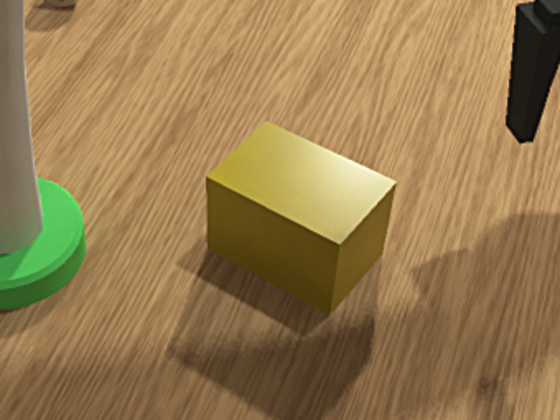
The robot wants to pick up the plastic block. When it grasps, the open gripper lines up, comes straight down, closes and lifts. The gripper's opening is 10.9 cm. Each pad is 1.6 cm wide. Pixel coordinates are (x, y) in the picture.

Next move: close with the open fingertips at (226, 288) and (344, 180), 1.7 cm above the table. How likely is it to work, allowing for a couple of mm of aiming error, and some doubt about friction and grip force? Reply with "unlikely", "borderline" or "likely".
likely
